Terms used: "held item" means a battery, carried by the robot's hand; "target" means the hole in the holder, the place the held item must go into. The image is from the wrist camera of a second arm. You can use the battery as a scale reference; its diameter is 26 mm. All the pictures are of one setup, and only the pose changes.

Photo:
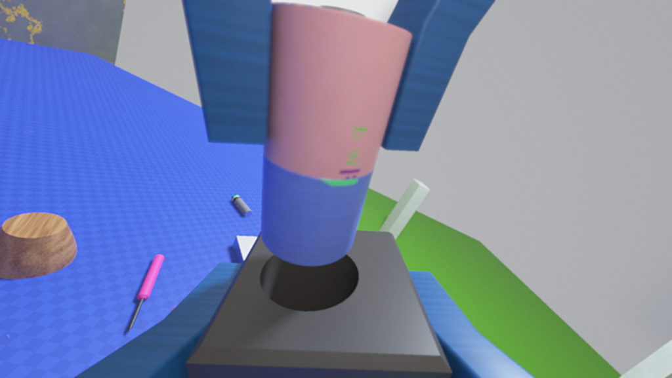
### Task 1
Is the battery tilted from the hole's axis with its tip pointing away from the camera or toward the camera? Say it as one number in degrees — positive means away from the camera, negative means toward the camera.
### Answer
10

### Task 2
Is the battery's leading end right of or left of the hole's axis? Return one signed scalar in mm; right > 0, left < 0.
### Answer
-0.9

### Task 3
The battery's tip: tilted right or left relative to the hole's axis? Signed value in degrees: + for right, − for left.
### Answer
-6

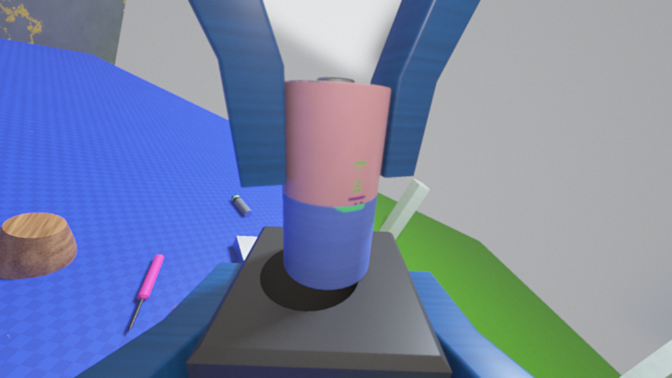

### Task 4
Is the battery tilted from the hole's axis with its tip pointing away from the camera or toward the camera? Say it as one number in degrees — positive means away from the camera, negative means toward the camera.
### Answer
0

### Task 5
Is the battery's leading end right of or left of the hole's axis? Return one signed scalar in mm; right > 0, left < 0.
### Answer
4.6

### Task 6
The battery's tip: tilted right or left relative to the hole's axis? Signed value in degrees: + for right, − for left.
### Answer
0

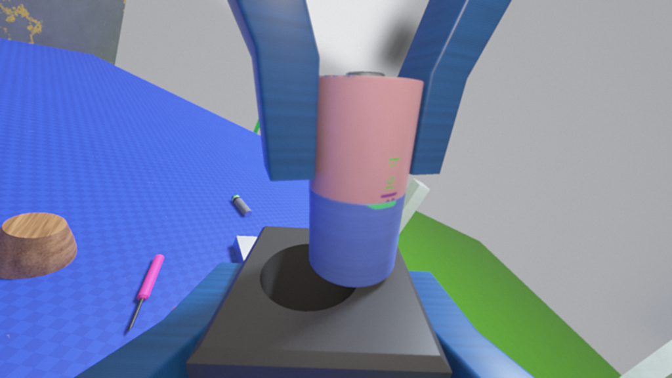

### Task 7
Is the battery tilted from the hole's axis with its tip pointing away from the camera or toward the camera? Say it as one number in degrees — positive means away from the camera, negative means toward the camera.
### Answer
1

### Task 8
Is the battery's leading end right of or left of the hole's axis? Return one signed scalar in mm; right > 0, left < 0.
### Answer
11.8

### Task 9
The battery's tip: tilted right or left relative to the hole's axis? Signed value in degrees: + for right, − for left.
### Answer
1

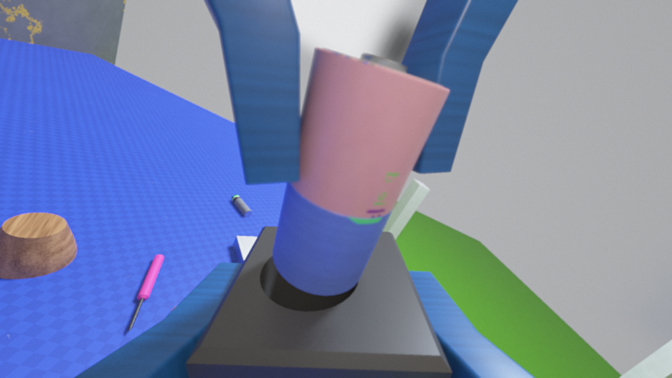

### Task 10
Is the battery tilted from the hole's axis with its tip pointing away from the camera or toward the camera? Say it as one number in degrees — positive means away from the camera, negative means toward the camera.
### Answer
9

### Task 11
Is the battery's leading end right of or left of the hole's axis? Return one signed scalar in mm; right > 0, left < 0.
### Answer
2.2

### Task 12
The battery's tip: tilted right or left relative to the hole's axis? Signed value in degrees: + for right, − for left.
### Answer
-12

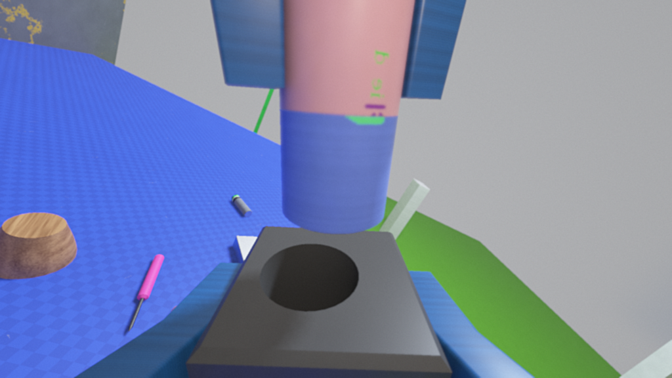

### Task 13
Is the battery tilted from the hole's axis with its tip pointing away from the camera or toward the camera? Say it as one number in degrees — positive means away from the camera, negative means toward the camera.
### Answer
0

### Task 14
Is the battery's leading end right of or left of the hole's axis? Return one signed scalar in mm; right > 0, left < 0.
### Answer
5.4

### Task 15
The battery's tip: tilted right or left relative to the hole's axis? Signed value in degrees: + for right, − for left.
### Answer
0

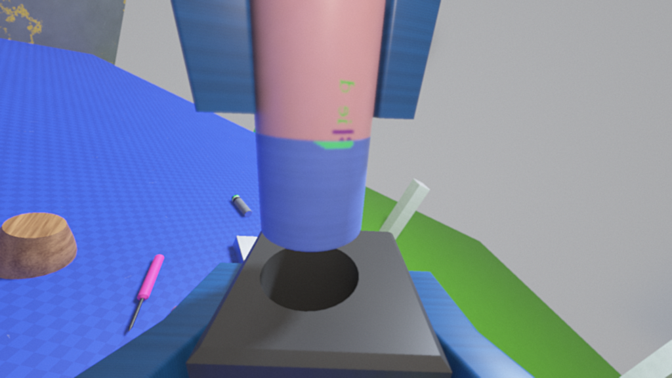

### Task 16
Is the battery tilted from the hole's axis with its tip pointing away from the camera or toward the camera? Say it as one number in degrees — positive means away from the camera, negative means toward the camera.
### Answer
0

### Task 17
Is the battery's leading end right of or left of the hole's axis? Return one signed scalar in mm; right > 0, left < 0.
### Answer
0.0

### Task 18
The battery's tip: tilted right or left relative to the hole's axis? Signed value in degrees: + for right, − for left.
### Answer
0

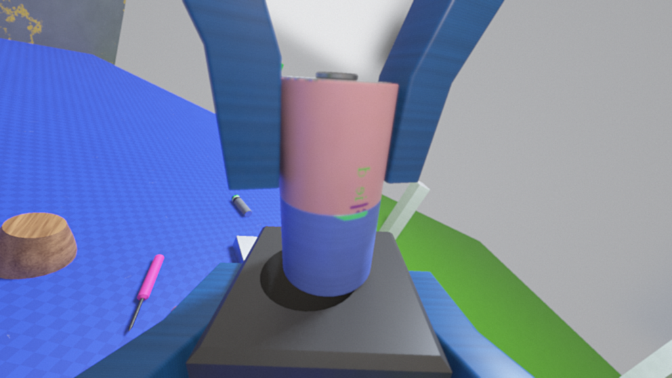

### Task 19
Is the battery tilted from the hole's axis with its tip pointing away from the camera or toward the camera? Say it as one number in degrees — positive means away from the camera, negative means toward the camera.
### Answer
4

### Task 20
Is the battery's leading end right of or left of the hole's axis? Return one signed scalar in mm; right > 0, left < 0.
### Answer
4.7

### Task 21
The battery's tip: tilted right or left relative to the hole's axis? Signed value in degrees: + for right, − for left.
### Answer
0
